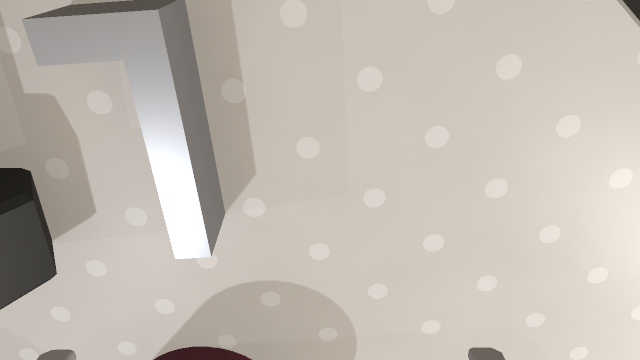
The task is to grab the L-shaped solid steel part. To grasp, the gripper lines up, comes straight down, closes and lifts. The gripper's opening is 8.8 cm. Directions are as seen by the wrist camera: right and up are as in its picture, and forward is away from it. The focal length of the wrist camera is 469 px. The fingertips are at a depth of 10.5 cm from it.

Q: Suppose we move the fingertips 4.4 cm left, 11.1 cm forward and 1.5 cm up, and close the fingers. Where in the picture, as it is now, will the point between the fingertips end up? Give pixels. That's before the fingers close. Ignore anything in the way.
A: (201, 232)

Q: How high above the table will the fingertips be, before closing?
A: 0.6 cm

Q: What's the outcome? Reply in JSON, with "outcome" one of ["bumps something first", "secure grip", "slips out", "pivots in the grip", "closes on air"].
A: {"outcome": "closes on air"}

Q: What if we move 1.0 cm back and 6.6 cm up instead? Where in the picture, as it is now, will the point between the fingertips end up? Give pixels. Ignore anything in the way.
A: (267, 46)

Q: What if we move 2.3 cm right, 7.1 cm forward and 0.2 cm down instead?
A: (352, 288)

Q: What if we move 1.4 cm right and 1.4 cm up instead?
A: (337, 290)

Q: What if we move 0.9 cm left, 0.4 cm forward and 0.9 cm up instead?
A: (237, 310)

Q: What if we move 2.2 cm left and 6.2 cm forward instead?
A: (229, 289)

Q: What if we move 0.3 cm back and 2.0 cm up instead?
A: (271, 267)
